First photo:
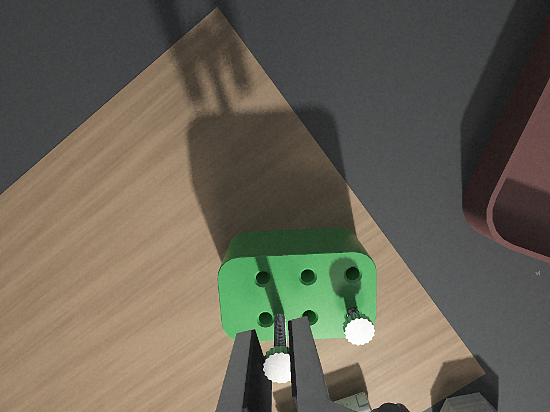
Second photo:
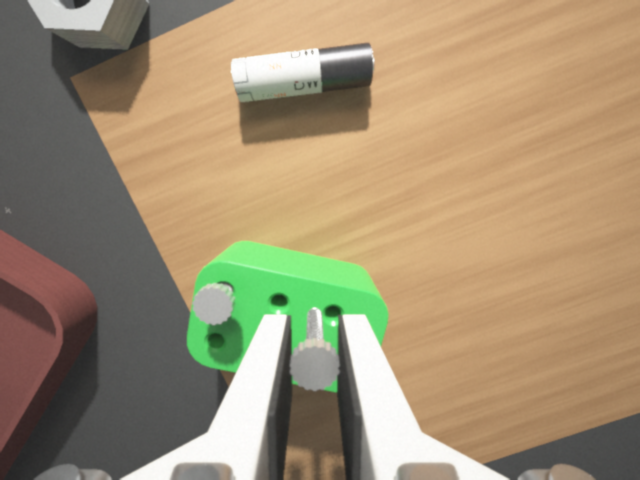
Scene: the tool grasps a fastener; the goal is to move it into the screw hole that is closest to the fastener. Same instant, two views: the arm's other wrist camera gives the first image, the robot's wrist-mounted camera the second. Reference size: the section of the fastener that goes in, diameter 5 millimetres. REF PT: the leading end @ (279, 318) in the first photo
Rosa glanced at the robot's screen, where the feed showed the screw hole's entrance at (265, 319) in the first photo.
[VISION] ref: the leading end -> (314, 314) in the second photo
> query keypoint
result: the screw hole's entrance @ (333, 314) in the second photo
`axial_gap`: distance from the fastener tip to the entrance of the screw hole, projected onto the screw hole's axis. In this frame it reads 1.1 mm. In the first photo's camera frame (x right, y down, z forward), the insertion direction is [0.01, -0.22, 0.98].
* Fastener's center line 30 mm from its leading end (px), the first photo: (280, 364)
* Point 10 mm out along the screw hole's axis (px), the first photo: (264, 332)
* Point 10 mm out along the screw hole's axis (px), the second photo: (334, 328)
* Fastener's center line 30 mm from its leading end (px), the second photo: (314, 364)
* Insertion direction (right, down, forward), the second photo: [0.00, -0.21, 0.98]
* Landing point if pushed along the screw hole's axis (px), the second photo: (314, 313)
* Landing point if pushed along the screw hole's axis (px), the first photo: (279, 317)
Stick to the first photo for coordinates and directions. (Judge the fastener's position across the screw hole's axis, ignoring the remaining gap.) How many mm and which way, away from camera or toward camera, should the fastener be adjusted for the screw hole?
1 mm away from the camera.
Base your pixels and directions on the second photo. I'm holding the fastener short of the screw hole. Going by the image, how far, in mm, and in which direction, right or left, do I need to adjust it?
6 mm, right
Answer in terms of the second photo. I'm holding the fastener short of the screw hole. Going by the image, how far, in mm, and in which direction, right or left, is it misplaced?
6 mm, left
